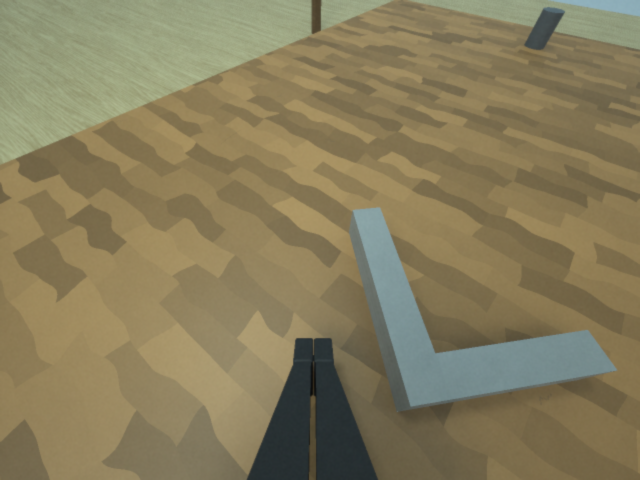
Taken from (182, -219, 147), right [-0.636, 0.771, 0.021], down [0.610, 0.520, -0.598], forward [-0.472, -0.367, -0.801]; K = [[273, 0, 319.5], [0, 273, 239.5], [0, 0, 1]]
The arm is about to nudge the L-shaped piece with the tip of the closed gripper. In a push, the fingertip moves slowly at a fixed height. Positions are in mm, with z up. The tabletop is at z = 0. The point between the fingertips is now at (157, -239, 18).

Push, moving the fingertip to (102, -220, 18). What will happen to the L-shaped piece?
It slides, and turns clockwise by about 5° (seen from above).

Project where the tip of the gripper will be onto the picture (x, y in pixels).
(410, 293)

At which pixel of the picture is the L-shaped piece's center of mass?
(433, 321)
